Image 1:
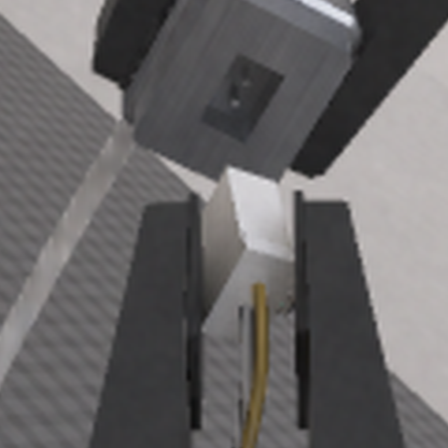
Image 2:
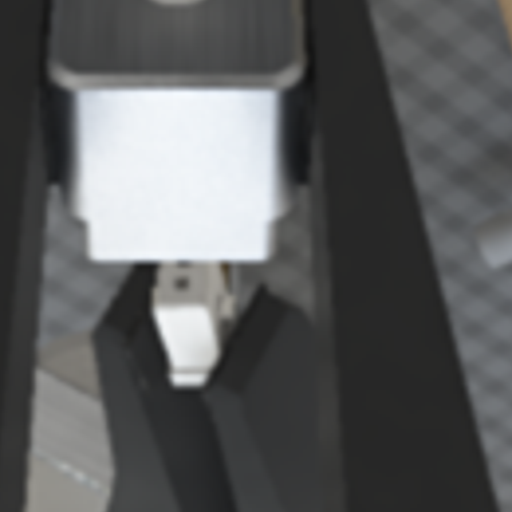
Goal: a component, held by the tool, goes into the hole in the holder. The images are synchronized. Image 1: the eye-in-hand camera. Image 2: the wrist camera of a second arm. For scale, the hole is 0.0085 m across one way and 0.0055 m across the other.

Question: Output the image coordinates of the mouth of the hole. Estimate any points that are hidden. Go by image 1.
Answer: [241, 99]

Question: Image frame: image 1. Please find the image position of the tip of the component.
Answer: [232, 206]

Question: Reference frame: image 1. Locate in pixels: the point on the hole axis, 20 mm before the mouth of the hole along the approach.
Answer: [248, 183]

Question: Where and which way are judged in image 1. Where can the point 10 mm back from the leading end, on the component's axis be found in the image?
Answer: [246, 270]

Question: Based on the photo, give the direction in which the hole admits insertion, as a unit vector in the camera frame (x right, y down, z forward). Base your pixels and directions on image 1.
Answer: [-0.03, -0.45, 0.89]

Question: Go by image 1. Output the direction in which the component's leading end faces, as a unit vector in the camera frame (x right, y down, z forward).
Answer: [-0.12, -0.57, 0.81]

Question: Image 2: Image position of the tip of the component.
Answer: [183, 271]

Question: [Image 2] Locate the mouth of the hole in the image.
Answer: [180, 169]

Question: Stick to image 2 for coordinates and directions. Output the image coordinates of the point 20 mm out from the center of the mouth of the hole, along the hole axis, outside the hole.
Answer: [182, 300]

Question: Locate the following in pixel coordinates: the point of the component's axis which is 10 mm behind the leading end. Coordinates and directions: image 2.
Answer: [198, 322]

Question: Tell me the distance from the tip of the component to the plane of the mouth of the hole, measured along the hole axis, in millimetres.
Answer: 19 mm

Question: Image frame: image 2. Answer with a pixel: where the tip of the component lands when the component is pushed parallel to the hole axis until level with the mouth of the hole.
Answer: [181, 142]

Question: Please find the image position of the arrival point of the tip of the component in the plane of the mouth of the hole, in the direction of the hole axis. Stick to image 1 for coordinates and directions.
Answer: [227, 122]

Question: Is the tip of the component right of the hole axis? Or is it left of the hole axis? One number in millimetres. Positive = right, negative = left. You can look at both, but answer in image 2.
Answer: 0

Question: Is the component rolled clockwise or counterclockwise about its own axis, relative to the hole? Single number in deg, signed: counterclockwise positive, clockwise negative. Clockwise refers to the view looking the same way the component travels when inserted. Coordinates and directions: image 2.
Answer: +5

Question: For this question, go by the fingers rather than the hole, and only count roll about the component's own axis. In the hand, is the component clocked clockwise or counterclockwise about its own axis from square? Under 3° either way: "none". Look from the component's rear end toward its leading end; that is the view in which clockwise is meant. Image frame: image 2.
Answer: Clockwise

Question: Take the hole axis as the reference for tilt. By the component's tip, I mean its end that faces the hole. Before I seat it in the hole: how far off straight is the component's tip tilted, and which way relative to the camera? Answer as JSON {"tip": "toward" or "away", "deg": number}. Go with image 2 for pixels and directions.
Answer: {"tip": "toward", "deg": 5}

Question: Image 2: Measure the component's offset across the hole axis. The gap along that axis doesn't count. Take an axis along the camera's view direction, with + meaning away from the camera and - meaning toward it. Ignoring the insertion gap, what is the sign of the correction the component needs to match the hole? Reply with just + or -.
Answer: -

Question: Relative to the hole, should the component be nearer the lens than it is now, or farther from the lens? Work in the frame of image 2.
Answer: Nearer

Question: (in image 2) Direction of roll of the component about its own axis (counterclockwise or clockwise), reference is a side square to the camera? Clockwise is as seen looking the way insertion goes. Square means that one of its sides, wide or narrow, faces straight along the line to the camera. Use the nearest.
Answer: Counterclockwise

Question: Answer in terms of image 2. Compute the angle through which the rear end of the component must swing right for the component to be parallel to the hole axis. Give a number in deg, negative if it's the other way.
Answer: -9

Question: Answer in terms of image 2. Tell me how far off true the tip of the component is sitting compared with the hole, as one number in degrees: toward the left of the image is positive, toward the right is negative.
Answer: 9°

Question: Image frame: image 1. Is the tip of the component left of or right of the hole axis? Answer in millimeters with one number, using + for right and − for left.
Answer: -2

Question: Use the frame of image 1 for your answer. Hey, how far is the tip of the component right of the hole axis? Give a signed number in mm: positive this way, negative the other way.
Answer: -2
